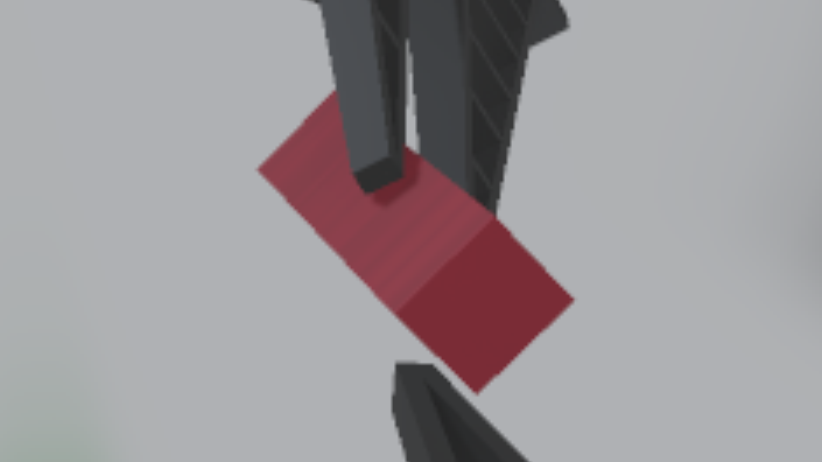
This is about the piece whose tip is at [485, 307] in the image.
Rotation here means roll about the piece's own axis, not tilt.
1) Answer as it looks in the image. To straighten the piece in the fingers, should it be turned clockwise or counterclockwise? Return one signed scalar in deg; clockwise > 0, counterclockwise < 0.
8
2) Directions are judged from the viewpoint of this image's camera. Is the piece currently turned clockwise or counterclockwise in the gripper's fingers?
Counterclockwise
